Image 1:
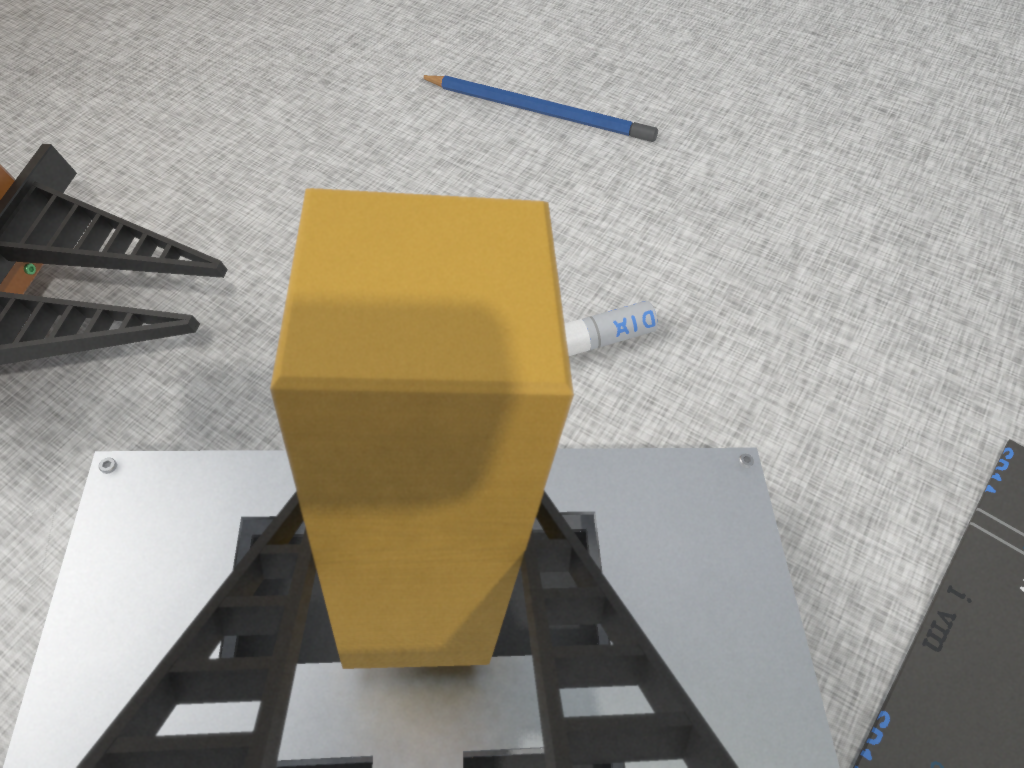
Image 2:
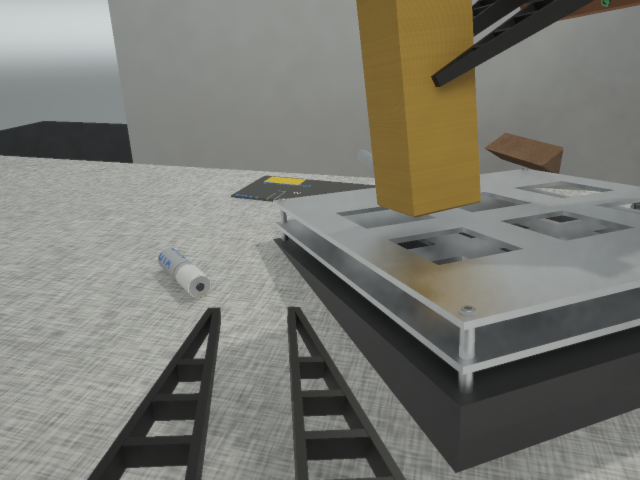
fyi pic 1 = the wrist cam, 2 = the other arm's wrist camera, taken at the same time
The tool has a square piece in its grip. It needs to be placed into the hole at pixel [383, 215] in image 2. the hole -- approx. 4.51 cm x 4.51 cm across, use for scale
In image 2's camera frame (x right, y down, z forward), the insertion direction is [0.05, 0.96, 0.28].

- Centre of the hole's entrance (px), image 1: (532, 579)
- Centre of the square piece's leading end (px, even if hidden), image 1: (418, 596)
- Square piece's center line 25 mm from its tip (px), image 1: (419, 563)
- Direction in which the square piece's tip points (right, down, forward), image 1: [-0.12, 0.60, 0.79]
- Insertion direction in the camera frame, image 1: [-0.09, 0.54, 0.84]
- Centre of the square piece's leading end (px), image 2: (426, 204)
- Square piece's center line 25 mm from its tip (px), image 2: (423, 158)
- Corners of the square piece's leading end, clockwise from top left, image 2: (380, 206), (436, 193), (477, 203), (415, 217)
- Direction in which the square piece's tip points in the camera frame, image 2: [0.13, 0.95, 0.27]
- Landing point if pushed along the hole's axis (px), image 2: (426, 226)
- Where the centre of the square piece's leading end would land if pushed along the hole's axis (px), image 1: (419, 608)
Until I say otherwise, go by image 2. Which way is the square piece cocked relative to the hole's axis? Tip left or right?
Right
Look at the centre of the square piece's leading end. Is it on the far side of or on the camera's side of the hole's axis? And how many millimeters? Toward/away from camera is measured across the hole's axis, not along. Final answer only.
26.8 mm to the camera's side
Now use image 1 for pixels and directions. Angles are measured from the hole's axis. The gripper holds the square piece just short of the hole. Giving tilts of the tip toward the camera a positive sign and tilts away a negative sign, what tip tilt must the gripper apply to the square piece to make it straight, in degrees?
-4°
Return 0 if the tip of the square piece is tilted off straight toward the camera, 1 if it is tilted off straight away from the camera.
0
